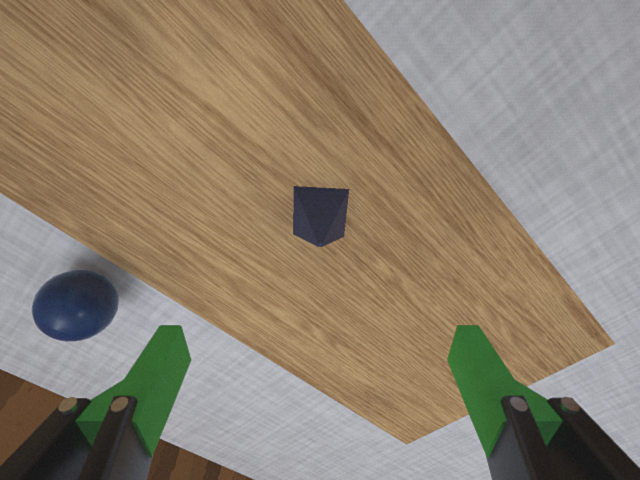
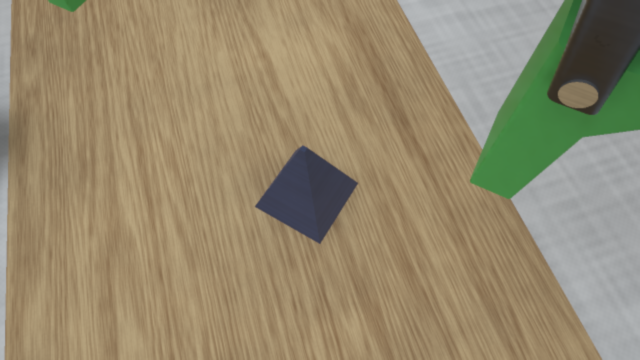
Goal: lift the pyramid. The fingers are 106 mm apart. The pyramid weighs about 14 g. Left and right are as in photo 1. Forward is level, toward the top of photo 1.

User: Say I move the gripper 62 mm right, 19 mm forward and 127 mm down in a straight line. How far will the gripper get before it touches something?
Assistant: About 95 mm
